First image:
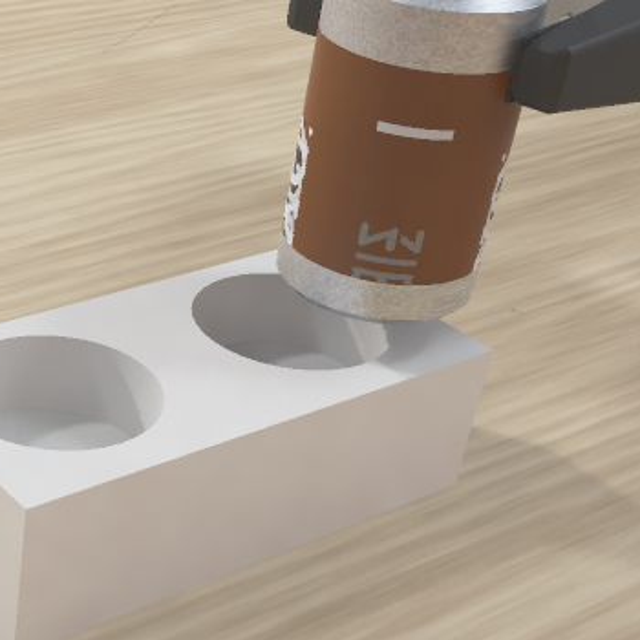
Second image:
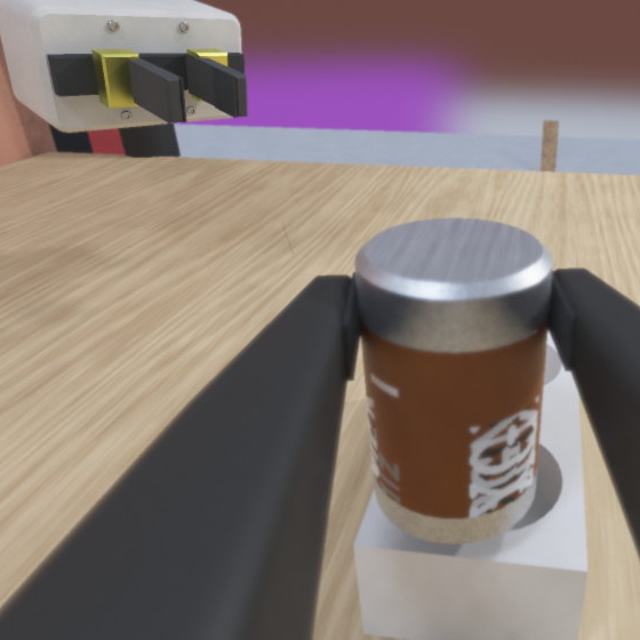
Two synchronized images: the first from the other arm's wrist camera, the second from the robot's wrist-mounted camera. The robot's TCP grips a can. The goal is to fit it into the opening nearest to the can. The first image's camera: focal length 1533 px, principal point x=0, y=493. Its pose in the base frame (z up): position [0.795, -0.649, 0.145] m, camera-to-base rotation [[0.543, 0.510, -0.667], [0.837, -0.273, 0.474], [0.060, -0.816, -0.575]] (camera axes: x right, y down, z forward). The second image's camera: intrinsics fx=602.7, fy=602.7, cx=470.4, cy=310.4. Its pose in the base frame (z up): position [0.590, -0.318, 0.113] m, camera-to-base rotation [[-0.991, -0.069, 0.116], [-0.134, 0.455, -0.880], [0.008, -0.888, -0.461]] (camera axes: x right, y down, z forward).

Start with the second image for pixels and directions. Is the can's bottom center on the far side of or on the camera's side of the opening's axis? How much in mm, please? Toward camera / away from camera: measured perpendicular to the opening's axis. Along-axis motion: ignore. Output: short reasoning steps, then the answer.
The second image: bottom at x=455, y=485, opening at x=487, y=474
The first image: bottom at x=371, y=282, opening at x=291, y=319
Let g be the gap along the axis, d the offset away from the second image's camera, and s the offset to the right in the second image
s ≈ -8.1 mm
In the second image it looks -3.0 mm out along the axis: 0.74 g + 0.68 d + 0.02 s = -3.0
In the first image it looks 9.9 mm out along the axis: 0.89 g - 0.37 d + 0.27 s = 9.9
Solving: g = 8.2 mm, d = -13.0 mm
Answer: 13.0 mm to the camera's side
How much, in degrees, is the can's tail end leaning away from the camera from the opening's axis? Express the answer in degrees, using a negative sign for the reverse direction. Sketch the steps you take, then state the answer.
If it were straight, the can would be seen about 46° from end-on
It's seen about 46° from end-on
Its tail end leans 46 - 46 = 0°
Answer: 0
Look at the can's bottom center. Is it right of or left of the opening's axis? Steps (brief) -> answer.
Bottom at x=455, y=485, opening at x=487, y=474
Gap along the axis ≈ 8.2 mm
Pushed straight in, it lands at x=455, y=510
Its miss has a component of 31.2 px left
Scale that way ≈ 3.83 px/mm
Offset = 31.2 / 3.83 = 8.1 mm
Answer: Left
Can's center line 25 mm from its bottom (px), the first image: x=397, y=165
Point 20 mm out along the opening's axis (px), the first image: x=308, y=228
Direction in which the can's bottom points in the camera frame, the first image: [-0.06, 0.82, 0.58]
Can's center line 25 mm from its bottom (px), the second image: x=454, y=402
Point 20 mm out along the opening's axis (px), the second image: x=488, y=414
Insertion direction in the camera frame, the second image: [-0.01, 0.89, 0.46]
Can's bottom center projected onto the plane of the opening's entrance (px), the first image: x=363, y=317
